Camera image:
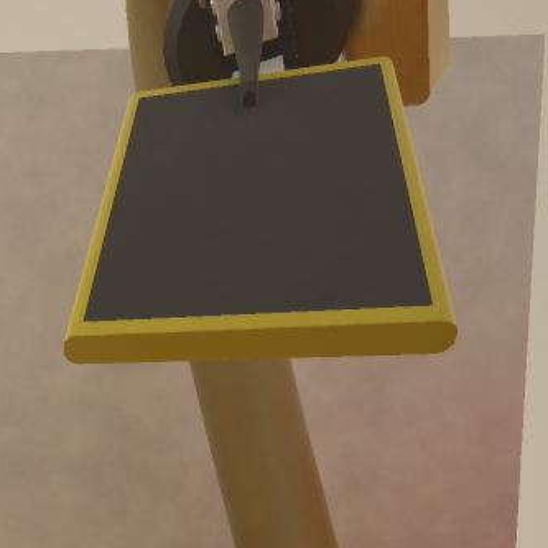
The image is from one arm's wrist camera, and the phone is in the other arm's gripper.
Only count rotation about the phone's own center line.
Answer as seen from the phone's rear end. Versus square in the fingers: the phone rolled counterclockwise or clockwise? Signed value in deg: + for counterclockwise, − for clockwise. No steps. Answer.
12

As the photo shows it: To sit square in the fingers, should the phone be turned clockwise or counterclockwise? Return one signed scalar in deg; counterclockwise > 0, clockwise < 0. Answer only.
12

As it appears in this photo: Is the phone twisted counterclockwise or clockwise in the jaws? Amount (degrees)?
Clockwise, 12°

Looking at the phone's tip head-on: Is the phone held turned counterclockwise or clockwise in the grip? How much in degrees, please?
Clockwise, 12°
